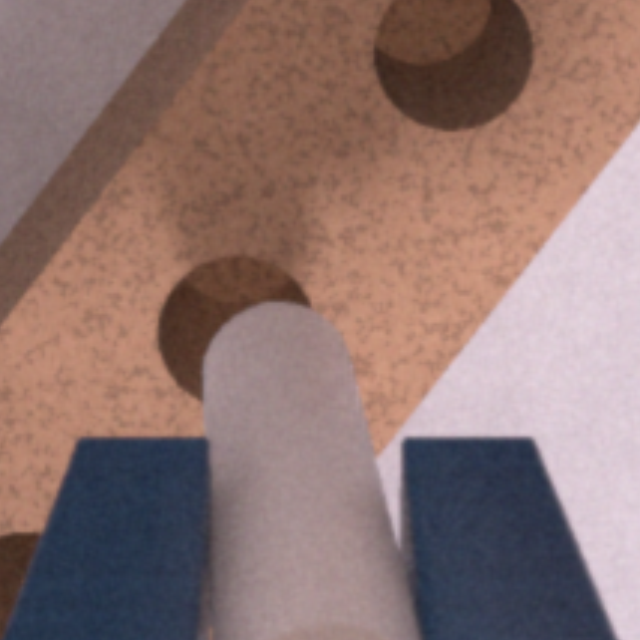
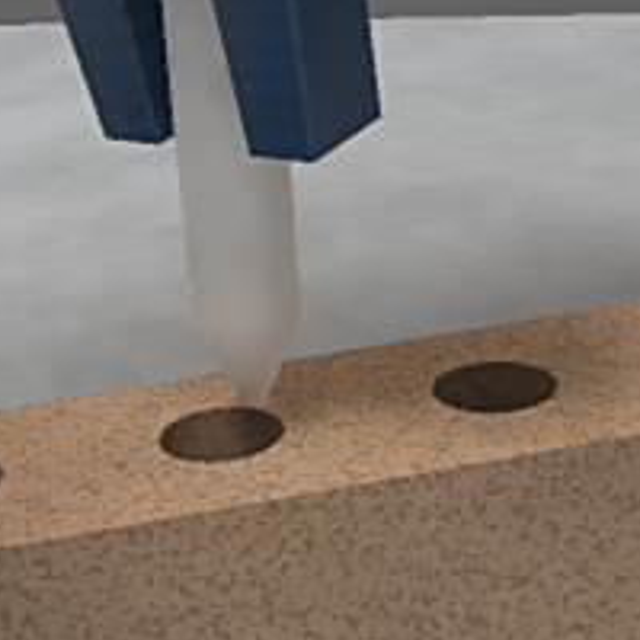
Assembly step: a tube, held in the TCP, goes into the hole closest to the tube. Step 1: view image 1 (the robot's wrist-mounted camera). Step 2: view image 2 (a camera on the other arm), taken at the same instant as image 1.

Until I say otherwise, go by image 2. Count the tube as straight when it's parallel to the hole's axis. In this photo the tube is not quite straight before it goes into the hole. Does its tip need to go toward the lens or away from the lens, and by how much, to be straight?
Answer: Toward the lens, 2°
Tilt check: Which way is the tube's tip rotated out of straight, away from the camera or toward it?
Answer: The tip is rotated 2° away from the camera.
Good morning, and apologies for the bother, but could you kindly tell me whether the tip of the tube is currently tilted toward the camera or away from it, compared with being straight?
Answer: Away
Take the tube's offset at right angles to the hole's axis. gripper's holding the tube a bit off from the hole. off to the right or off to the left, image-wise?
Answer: to the right
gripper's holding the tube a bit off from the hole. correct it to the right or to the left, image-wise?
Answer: to the left
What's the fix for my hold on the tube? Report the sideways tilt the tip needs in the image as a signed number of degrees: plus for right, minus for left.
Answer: 2°
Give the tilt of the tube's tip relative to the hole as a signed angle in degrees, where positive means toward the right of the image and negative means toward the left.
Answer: -2°
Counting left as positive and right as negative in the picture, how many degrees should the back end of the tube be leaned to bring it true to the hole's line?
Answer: 2°
